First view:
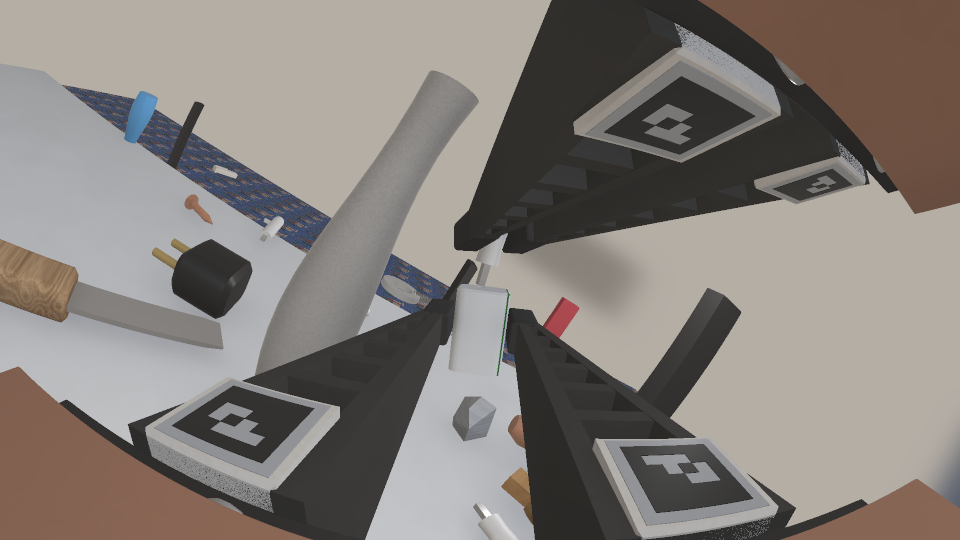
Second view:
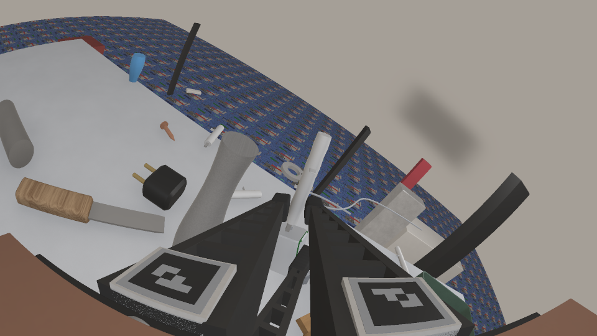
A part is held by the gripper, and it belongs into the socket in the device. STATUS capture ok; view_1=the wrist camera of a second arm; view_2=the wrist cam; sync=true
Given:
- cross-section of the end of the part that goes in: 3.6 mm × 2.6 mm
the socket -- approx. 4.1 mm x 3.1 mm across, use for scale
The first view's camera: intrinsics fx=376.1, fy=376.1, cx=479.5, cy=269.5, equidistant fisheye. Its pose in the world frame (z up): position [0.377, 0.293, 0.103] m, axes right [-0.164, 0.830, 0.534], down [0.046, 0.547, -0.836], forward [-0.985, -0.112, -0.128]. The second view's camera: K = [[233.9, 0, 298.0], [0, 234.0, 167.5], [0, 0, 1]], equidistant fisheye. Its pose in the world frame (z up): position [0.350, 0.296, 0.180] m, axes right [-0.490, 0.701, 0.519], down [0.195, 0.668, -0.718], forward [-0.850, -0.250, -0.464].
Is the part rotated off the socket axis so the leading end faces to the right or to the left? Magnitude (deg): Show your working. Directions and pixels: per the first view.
Leading end at [479, 285]
10 mm back along its center line: [487, 259]
If it were straight, that would be at [483, 258]
The difference has a component of 4.6 px to the right
At about 2.67 px/mm, that's 4.6 / 2.67 = 1.7 mm
Its rear end leans asin(1.7 / 10) = 10° that way, so its leading end points to the left
Answer: left, 10 degrees
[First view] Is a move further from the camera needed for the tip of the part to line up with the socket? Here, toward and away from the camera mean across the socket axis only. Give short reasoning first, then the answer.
The first view: leading end at [479, 285], socket at [479, 286]
The second view: leading end at [287, 230], socket at [290, 228]
Let g be the gap along the axis, d the offset away from the first view's camera, and s the offset to the right in the first view
s ≈ 0.0 mm
In the first view it looks 0.7 mm out along the axis: 0.99 g + 0.11 d = 0.7
In the second view it looks -1.7 mm out along the axis: 0.84 g + 0.52 d - 0.16 s = -1.7
Solving: g = 1.3 mm, d = -5.4 mm
Answer: yes
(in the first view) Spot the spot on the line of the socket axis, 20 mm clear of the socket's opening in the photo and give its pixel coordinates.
[485, 235]
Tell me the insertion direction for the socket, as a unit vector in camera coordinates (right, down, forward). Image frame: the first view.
[-0.12, 0.99, 0.07]
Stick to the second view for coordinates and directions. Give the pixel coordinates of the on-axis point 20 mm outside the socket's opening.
[294, 201]
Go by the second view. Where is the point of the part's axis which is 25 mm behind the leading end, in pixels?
[300, 197]
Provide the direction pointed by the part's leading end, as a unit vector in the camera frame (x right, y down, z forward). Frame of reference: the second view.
[-0.33, 0.88, 0.33]
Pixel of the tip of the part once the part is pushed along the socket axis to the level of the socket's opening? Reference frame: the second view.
[286, 231]
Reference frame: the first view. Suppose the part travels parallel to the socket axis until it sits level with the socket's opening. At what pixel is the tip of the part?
[479, 288]
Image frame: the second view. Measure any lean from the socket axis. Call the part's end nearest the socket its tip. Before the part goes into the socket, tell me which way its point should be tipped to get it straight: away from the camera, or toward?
Toward
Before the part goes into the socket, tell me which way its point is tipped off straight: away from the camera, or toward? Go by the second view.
Away
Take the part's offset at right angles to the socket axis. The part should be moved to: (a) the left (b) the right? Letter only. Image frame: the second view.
b
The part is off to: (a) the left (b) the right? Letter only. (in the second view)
a
